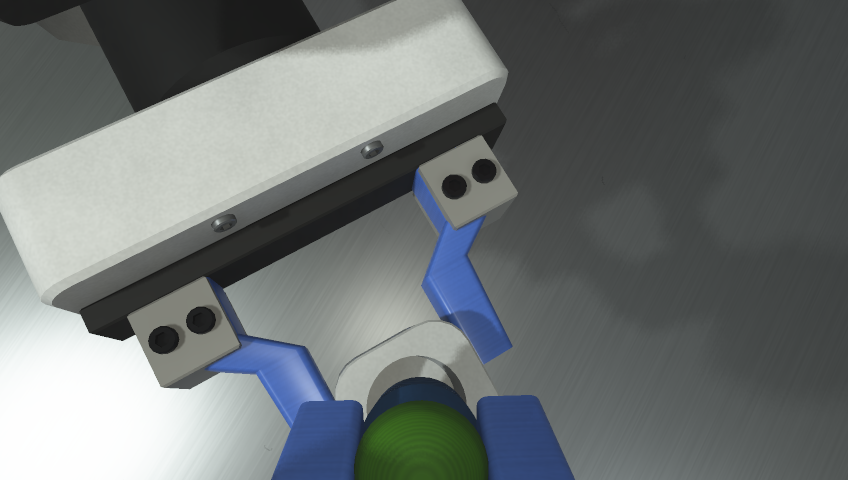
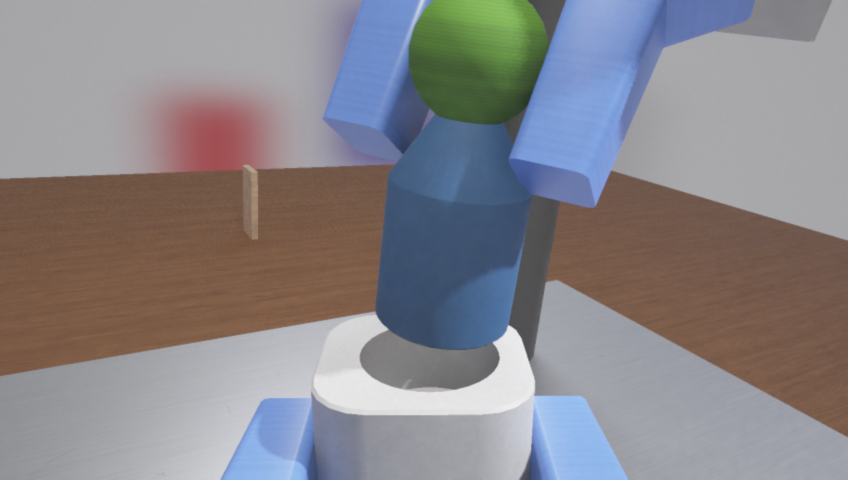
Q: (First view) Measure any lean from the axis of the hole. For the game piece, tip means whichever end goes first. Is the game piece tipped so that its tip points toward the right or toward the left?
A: Its tip points toward the right.
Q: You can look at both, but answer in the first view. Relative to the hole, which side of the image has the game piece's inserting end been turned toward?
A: Right
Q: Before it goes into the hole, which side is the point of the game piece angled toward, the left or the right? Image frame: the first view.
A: It's angled toward the right.
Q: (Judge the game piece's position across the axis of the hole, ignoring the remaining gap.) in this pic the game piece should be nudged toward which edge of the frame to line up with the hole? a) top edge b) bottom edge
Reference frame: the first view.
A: a
